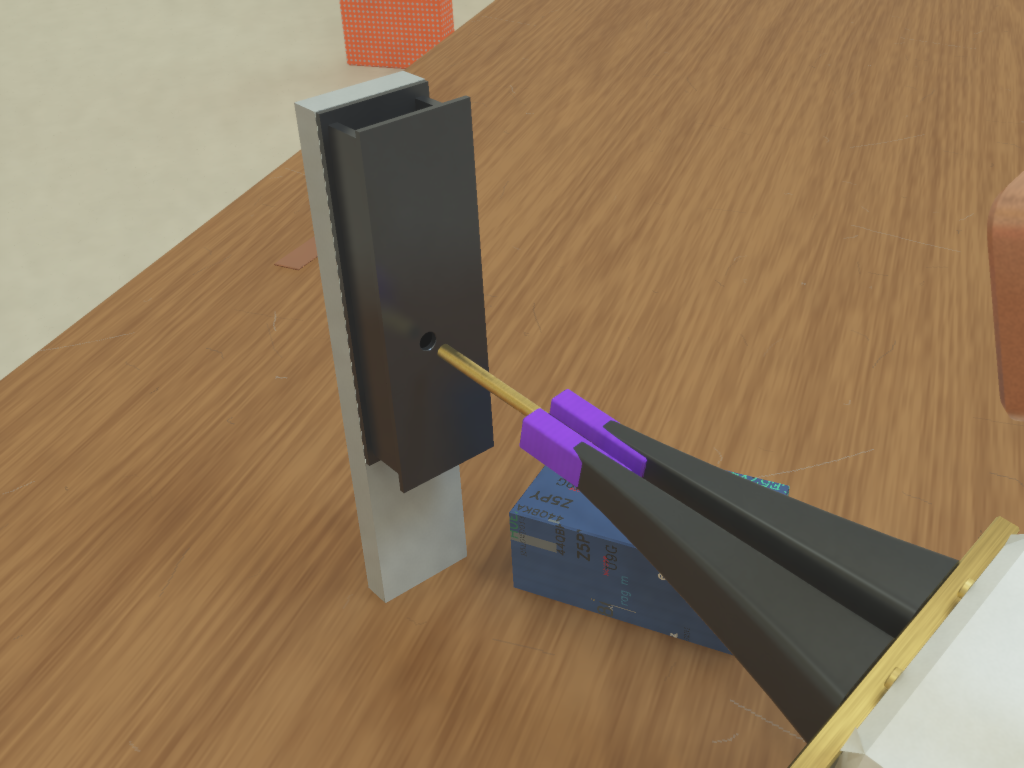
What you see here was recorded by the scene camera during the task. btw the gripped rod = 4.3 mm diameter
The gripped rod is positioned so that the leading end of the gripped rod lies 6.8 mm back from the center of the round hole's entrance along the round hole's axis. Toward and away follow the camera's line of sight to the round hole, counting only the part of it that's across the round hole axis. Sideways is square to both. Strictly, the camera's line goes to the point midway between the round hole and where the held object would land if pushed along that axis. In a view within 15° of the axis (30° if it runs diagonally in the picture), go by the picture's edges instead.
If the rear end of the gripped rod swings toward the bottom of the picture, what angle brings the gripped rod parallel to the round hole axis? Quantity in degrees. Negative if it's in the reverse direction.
-2

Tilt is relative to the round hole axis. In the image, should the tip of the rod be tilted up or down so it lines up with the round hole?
down

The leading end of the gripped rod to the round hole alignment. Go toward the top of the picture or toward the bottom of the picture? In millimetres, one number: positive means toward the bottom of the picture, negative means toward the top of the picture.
0.0

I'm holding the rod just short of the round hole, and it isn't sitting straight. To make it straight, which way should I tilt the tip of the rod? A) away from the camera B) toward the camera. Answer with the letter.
A

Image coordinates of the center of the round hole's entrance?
[428, 341]

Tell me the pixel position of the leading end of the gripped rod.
[442, 349]

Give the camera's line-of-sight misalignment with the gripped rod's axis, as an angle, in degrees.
59°

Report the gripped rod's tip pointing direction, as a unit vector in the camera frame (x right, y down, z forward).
[-0.73, -0.50, 0.47]

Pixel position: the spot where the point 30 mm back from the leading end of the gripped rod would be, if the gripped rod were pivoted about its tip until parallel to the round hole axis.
[509, 392]

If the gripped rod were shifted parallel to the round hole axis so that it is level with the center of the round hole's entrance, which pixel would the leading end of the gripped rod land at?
[428, 341]

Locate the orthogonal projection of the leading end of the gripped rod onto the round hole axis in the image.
[442, 350]
